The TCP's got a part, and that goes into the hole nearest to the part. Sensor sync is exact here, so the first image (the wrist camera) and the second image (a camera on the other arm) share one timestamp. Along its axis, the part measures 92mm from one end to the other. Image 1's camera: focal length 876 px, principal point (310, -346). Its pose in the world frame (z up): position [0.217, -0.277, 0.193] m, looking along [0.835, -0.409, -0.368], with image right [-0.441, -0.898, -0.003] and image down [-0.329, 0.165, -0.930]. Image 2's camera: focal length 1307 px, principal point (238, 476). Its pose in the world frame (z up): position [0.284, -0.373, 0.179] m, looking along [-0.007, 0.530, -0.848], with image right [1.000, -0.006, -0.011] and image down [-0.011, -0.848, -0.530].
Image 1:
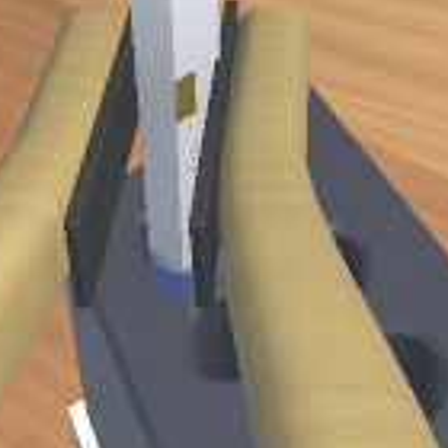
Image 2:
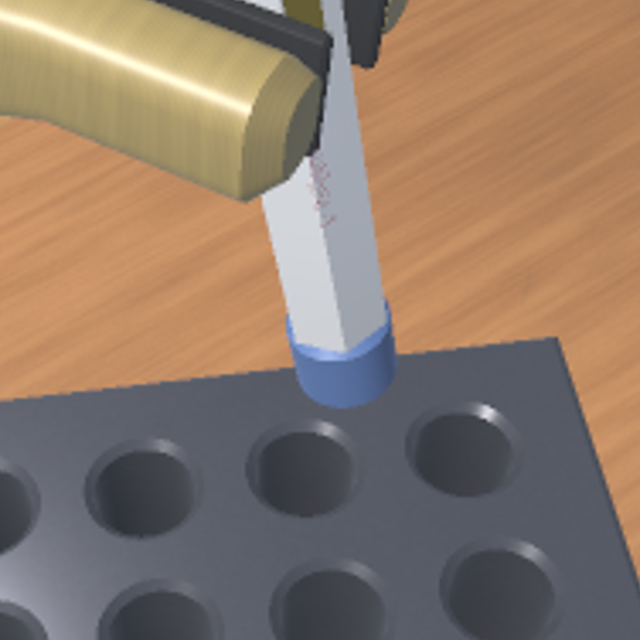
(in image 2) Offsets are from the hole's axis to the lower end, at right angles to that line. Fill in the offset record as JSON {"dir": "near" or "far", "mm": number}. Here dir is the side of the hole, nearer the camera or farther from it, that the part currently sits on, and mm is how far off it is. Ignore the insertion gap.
{"dir": "far", "mm": 4.2}
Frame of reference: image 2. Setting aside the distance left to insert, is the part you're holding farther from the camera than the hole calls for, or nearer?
Farther
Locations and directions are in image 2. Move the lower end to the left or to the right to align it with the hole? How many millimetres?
Left, 3.5 mm
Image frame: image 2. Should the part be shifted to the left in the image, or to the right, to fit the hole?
It should be shifted to the left.
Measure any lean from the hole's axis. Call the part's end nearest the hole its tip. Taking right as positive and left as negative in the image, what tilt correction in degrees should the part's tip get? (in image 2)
-10°
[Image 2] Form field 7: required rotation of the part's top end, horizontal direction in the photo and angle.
Right, 10°
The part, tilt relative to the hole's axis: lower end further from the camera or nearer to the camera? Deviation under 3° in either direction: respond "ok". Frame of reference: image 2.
ok
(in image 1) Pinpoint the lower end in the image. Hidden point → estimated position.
(187, 262)
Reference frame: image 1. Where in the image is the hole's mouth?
(227, 333)
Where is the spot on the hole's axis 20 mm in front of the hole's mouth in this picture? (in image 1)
(221, 232)
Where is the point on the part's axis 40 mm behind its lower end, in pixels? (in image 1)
(180, 80)
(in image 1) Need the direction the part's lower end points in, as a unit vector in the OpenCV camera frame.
[-0.05, 0.86, 0.52]
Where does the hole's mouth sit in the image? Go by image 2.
(305, 468)
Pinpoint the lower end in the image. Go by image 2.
(348, 372)
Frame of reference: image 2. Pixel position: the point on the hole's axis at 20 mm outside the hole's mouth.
(312, 351)
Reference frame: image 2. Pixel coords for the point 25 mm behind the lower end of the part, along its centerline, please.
(313, 189)
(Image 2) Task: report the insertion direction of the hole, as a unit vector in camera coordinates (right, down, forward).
[0.01, 0.53, 0.85]
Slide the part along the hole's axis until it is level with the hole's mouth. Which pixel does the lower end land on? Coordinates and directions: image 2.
(341, 437)
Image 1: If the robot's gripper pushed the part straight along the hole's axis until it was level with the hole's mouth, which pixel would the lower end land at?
(191, 318)
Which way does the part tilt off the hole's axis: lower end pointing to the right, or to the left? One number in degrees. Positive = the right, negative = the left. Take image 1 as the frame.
-2
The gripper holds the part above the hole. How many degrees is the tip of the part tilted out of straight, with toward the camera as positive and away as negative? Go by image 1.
-10°
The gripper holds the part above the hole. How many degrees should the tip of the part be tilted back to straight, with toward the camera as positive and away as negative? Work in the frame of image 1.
+10°
